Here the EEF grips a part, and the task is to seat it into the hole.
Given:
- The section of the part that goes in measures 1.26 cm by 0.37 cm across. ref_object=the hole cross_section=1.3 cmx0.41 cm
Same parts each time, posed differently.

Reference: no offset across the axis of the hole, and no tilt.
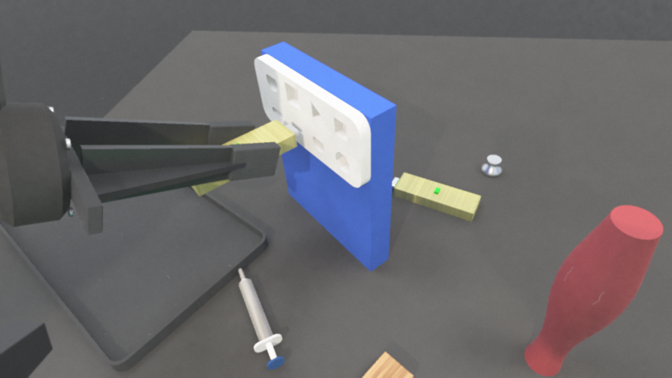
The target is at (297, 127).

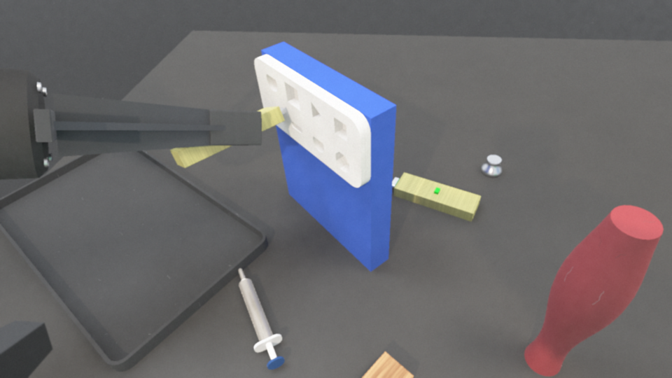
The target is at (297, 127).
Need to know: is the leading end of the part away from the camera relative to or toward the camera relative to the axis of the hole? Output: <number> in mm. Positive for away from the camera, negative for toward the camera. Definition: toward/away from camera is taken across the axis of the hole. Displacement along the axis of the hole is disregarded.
6.5
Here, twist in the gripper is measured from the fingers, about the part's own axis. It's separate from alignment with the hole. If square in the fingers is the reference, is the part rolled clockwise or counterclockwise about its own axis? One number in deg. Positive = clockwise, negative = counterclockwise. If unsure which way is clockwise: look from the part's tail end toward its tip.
0
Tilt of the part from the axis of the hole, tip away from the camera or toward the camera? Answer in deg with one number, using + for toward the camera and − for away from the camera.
0
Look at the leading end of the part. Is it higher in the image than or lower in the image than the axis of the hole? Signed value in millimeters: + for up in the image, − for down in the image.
14.7
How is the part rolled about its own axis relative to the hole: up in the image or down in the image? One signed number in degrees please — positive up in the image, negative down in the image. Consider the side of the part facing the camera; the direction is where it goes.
27
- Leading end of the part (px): (282, 110)
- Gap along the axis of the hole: 1.3 mm

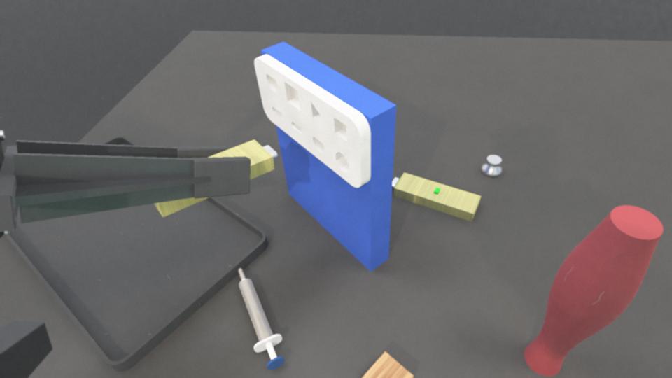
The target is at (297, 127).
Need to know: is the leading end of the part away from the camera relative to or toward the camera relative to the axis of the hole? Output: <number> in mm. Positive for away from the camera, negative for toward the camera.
-7.4
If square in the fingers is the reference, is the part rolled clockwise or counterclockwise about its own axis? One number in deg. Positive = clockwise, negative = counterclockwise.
19
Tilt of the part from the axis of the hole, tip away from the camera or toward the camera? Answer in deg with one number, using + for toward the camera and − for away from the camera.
-3
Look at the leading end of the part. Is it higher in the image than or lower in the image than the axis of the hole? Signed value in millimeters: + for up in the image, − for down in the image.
-6.5
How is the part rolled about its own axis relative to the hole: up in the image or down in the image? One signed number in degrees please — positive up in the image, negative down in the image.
0
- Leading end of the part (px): (272, 150)
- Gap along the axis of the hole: 26.1 mm

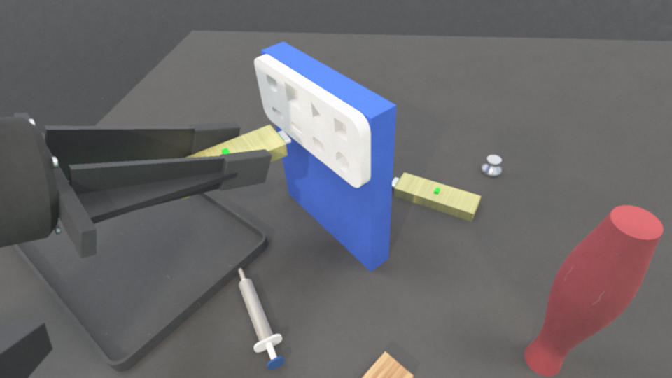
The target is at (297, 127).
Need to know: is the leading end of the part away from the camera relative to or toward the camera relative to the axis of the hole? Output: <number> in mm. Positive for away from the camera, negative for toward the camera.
-3.5
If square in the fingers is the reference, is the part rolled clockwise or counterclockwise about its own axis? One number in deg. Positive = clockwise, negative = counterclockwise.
0
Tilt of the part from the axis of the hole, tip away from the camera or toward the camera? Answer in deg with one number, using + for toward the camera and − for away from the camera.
5
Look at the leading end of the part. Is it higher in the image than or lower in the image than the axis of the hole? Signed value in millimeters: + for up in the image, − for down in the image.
-2.3
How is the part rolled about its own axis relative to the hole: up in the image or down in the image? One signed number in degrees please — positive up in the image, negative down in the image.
-4
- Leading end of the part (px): (286, 136)
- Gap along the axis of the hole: 11.1 mm
